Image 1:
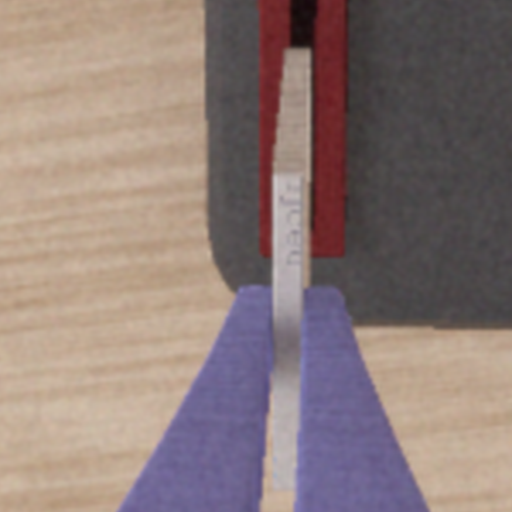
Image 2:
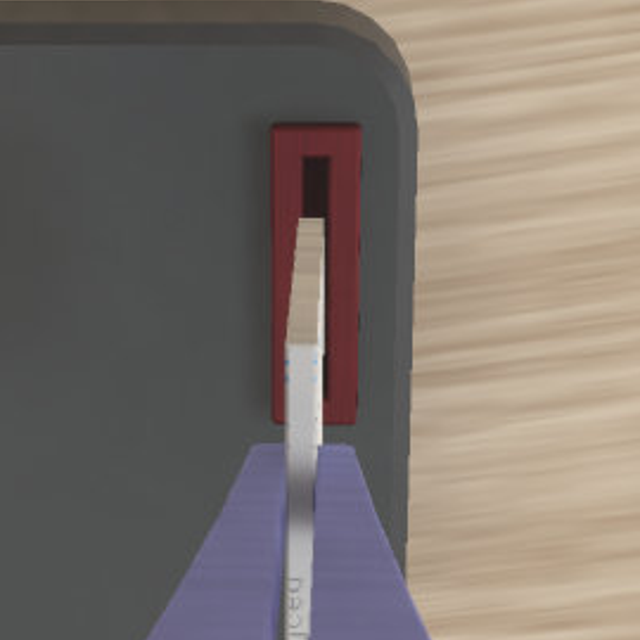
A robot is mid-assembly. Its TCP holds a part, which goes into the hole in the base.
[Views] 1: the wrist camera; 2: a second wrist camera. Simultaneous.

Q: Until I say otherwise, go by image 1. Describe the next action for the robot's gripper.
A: It's lined up and straight, so guide it straight in.
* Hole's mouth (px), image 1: (302, 113)
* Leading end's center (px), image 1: (297, 184)
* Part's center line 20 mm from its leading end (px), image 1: (291, 273)
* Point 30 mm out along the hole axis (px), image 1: (294, 224)
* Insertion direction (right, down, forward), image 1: [0.06, -0.37, 0.93]
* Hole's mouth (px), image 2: (314, 281)
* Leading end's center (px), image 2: (310, 351)
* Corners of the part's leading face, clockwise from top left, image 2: (299, 217), (324, 217), (322, 478), (298, 478)
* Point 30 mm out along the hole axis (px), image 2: (308, 391)
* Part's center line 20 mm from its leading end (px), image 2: (305, 440)
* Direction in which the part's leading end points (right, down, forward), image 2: [0.06, -0.36, 0.93]
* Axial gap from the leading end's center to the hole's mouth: 20.5 mm
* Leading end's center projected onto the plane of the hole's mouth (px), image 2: (314, 281)
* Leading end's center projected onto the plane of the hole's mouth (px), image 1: (302, 114)
